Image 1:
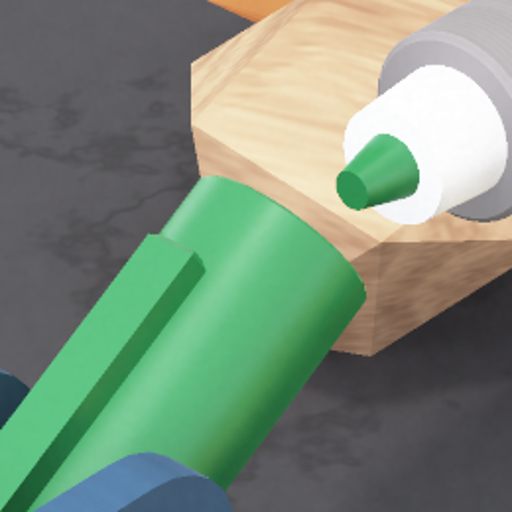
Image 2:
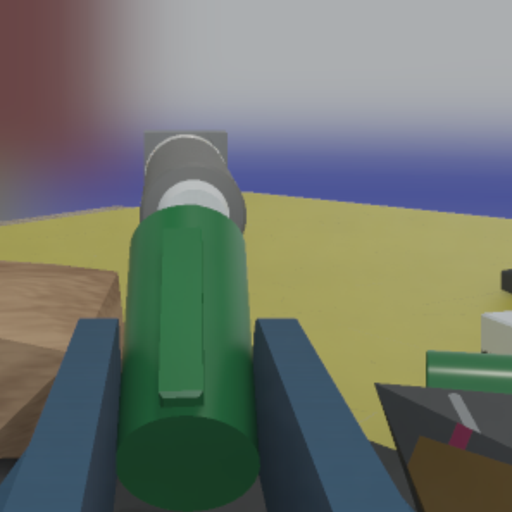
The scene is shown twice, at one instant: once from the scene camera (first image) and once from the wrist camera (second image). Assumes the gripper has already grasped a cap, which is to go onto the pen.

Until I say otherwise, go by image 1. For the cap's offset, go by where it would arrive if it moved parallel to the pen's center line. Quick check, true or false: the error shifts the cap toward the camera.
False
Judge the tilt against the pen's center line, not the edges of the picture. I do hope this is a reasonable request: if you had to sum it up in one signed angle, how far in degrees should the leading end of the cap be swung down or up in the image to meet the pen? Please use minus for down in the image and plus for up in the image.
-22°
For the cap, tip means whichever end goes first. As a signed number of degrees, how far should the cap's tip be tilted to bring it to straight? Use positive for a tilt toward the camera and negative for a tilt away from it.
-23°
